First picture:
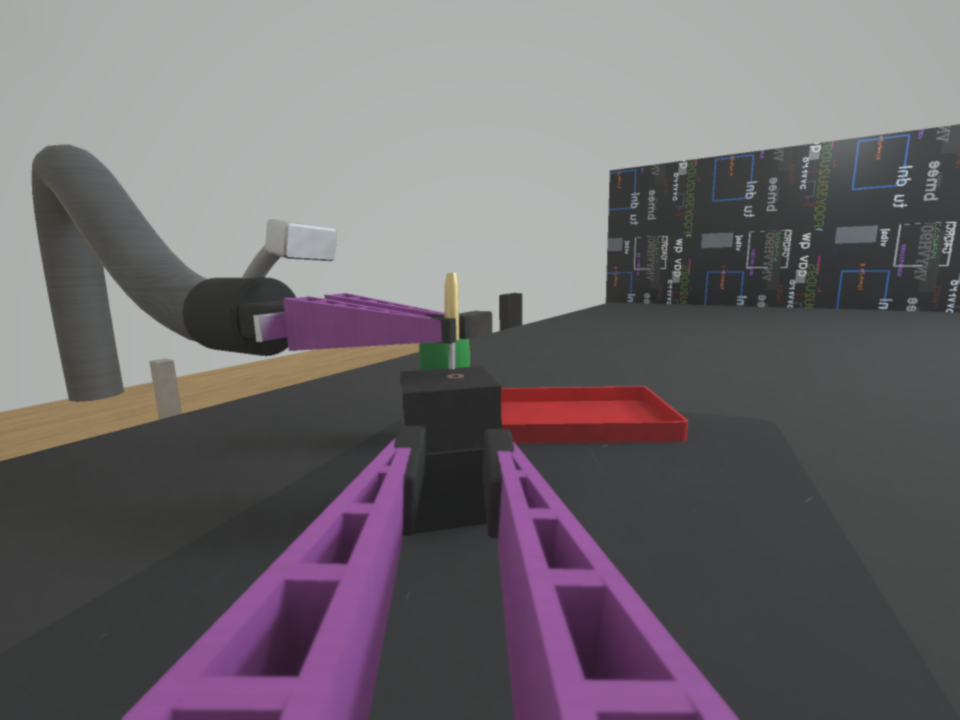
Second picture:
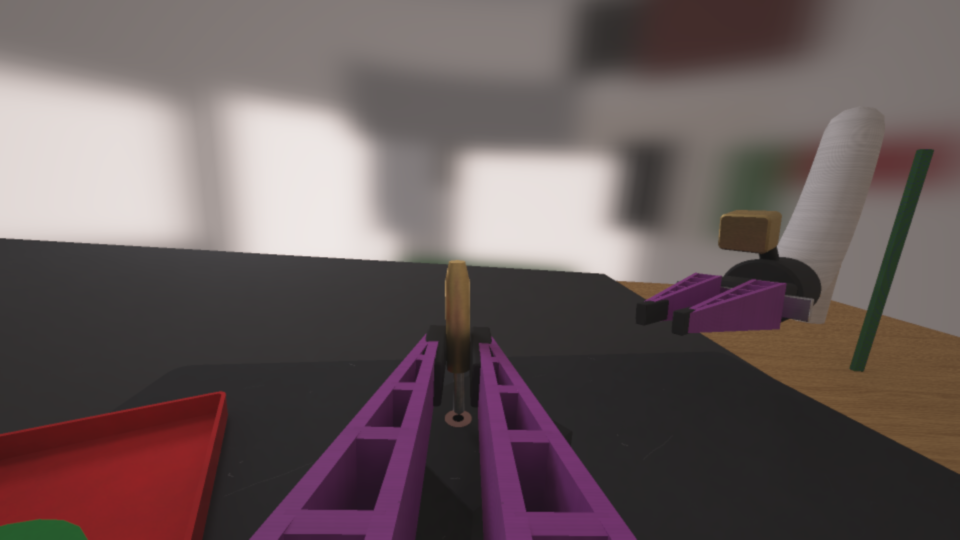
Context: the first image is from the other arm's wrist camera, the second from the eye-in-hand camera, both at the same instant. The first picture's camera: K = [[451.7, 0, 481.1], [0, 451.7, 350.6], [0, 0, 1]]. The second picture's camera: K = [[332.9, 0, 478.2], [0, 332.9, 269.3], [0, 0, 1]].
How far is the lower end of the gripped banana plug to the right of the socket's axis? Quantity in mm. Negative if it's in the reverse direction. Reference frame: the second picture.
0
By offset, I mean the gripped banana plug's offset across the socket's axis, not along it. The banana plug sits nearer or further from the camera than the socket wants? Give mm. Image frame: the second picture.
Nearer, 2 mm.
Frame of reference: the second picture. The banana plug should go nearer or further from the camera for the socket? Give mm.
Further, 2 mm.
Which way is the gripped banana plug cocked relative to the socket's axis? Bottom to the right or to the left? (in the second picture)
right
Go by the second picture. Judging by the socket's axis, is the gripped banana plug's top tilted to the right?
no
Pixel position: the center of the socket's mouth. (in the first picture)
(455, 376)
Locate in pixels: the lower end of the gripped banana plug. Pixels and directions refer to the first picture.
(452, 369)
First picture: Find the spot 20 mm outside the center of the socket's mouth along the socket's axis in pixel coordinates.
(454, 343)
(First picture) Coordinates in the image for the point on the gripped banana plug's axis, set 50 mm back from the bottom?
(451, 285)
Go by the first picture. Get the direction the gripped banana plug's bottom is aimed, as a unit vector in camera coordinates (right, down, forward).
[0.00, 0.99, 0.14]
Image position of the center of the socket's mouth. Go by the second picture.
(458, 418)
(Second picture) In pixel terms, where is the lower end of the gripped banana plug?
(459, 411)
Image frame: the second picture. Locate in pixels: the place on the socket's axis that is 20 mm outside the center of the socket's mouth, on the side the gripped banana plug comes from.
(460, 370)
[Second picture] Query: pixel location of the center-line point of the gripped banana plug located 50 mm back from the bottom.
(457, 281)
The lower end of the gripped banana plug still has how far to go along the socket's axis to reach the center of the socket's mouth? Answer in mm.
4 mm
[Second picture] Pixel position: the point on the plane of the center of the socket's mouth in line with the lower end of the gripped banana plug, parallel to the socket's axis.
(458, 421)
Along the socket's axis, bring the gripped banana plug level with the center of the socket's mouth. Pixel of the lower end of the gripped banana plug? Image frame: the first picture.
(452, 375)
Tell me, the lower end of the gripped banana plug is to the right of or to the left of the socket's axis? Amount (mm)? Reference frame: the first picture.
left, 2 mm
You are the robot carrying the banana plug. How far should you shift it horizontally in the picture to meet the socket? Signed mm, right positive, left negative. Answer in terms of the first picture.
+2 mm
